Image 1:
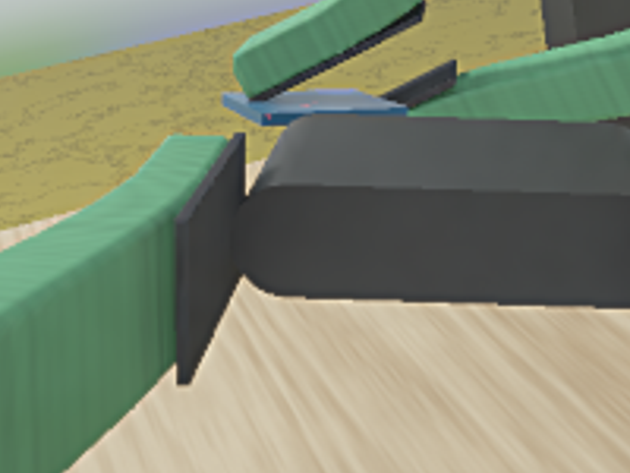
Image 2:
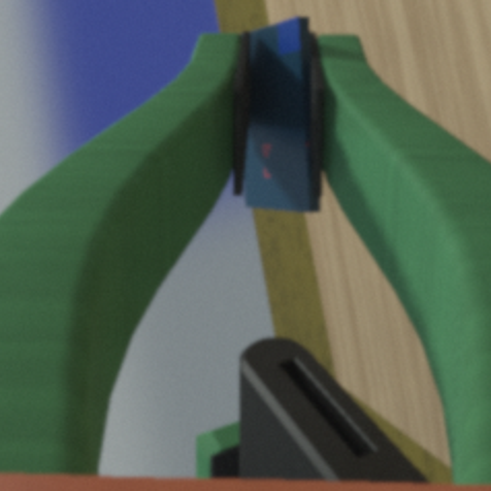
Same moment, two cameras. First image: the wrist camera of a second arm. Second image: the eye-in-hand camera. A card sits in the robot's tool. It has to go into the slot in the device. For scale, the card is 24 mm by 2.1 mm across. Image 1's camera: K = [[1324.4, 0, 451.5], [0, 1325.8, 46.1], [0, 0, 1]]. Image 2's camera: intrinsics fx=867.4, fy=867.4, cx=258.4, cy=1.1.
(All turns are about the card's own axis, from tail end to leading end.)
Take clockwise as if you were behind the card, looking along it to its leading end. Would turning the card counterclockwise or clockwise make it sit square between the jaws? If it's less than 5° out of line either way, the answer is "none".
clockwise
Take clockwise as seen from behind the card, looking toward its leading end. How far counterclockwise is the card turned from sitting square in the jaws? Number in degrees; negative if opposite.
28
